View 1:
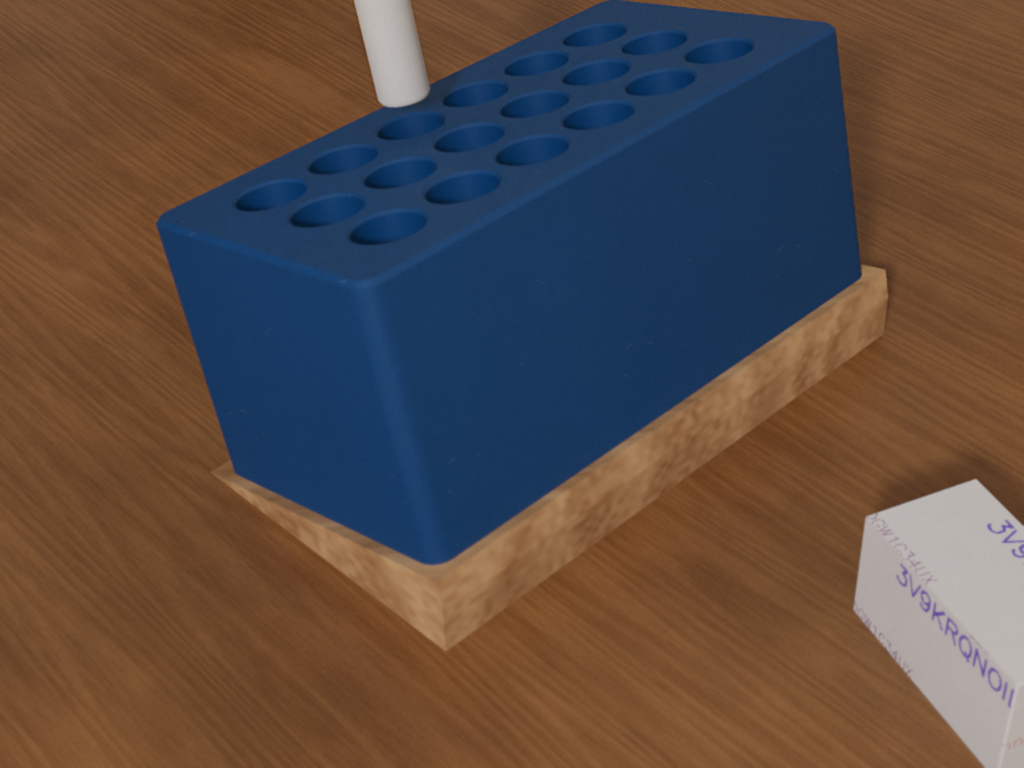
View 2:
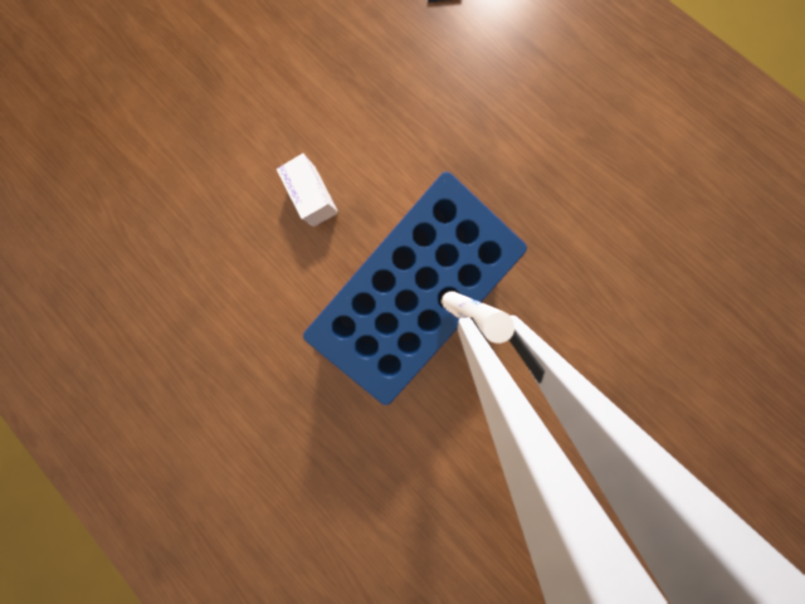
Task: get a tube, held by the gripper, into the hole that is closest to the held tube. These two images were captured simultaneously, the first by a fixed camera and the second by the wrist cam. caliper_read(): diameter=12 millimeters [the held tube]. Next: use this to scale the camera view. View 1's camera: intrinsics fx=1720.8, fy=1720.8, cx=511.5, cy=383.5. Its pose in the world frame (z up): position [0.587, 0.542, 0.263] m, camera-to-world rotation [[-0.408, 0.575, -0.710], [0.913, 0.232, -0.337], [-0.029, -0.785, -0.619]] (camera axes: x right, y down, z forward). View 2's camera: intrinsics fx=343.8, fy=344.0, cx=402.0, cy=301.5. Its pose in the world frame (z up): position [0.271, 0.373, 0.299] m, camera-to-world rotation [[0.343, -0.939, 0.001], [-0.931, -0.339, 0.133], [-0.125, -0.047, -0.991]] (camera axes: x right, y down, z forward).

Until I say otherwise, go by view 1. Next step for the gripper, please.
It's lined up and straight, so guide it straight in.
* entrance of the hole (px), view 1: (410, 125)
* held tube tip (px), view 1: (404, 97)
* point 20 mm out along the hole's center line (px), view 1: (391, 41)
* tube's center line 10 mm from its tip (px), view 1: (395, 55)
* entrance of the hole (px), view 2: (449, 298)
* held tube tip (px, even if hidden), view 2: (451, 301)
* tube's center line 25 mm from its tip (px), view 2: (459, 305)
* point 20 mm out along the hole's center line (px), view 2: (455, 301)
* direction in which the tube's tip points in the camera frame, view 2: [-0.05, -0.11, 0.99]
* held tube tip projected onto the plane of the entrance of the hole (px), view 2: (449, 300)
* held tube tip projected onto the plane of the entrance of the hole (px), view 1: (410, 123)
